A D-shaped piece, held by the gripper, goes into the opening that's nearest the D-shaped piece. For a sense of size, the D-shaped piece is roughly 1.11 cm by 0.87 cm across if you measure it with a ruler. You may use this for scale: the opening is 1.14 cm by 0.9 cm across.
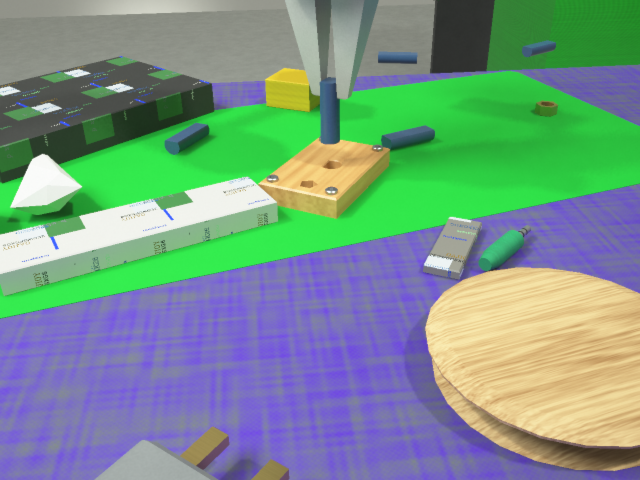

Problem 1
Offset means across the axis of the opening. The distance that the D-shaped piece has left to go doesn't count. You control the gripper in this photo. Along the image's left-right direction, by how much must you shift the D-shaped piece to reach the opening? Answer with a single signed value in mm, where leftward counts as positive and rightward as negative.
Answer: -1 mm
